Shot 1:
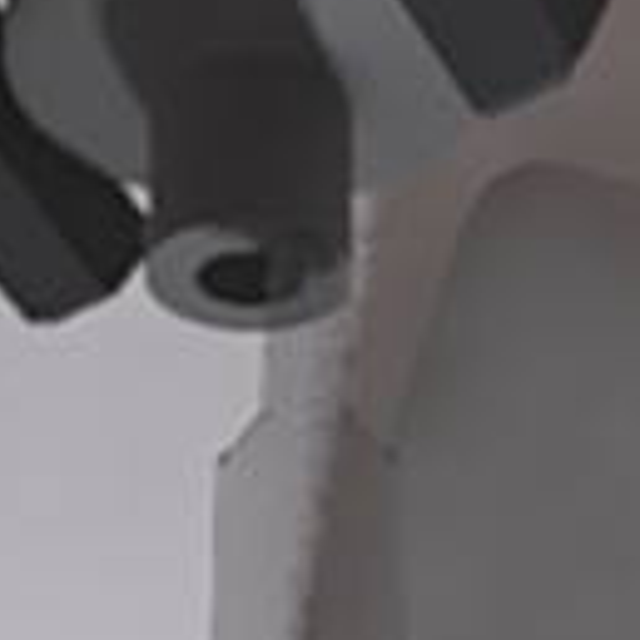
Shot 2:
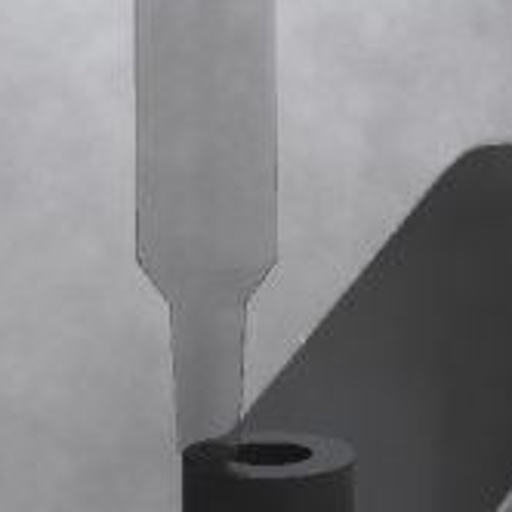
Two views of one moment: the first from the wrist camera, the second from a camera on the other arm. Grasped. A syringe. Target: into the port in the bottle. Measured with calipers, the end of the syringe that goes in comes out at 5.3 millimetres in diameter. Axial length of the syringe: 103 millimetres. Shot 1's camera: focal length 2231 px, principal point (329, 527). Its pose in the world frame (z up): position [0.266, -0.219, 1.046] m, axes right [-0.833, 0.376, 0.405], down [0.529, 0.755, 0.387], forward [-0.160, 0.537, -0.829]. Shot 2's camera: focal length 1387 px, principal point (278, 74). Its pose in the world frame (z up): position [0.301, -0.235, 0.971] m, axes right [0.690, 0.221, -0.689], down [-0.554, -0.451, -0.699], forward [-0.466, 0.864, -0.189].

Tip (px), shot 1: (308, 258)
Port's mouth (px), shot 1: (249, 279)
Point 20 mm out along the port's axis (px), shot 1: (244, 610)
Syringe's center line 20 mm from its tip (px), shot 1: (307, 594)
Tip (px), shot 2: (208, 450)
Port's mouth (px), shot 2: (268, 453)
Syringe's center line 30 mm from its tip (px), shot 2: (205, 11)
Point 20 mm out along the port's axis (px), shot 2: (266, 159)
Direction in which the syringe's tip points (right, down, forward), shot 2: [0.01, 1.00, -0.01]
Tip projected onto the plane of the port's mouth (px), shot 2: (208, 452)
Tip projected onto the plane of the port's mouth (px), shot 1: (308, 256)
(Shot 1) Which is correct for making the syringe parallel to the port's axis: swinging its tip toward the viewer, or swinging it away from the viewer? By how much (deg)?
0.0°
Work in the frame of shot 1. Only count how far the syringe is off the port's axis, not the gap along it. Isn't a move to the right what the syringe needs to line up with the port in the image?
No
